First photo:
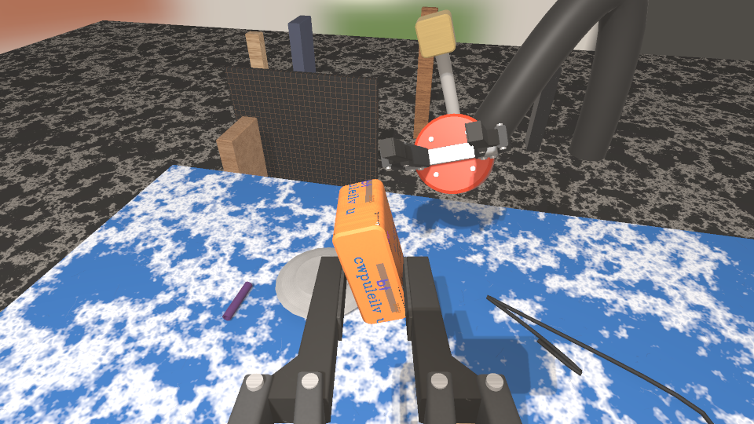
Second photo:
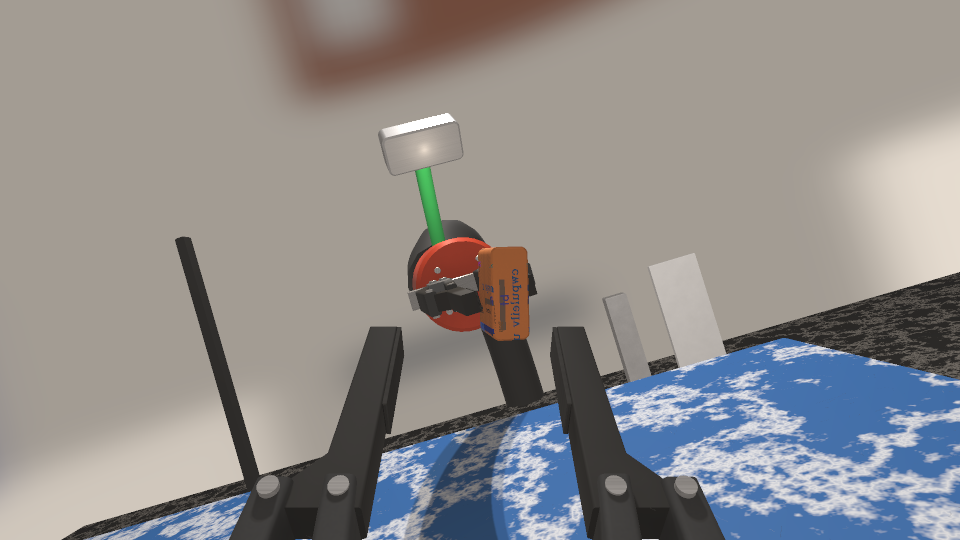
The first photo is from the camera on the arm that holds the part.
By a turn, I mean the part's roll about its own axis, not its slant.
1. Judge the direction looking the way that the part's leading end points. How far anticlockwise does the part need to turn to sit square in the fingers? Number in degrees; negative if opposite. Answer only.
-15
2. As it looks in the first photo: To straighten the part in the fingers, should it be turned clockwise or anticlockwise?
clockwise
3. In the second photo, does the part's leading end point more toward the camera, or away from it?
toward
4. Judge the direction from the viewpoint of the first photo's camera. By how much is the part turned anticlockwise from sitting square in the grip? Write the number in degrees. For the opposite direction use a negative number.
+15
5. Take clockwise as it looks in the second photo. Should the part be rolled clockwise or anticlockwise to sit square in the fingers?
anticlockwise
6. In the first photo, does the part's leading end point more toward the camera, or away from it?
away
